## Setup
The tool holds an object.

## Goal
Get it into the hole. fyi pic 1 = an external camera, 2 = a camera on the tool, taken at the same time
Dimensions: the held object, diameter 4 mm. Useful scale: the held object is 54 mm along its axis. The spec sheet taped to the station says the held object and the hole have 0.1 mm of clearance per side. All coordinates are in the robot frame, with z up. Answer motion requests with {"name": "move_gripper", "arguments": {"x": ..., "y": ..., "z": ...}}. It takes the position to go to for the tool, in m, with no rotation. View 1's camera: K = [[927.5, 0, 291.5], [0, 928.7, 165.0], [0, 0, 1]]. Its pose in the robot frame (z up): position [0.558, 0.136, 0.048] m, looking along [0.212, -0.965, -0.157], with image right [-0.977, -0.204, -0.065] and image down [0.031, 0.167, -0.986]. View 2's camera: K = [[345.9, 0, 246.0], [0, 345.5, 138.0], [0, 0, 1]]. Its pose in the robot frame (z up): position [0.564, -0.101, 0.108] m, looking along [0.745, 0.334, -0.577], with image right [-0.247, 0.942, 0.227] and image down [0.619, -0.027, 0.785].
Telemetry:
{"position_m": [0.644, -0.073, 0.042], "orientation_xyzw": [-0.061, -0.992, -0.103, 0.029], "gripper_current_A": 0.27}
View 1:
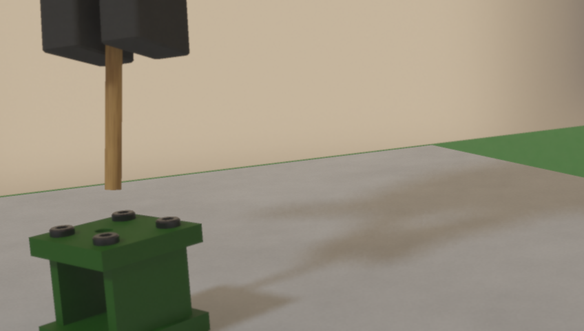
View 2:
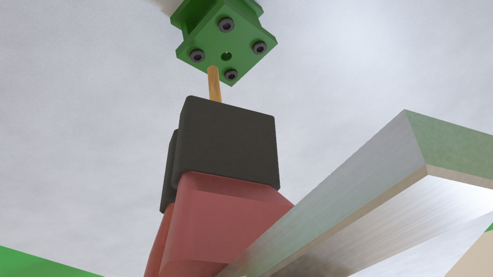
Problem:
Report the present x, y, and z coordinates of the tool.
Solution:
[0.644, -0.073, 0.042]
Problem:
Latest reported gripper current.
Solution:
0.27 A
